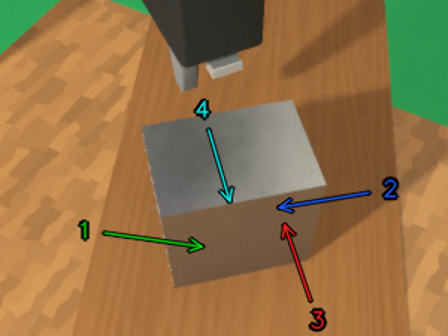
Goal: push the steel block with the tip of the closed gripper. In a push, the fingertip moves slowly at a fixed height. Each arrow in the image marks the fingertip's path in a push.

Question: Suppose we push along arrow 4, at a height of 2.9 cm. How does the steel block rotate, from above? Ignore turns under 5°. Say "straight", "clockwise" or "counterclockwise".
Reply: straight
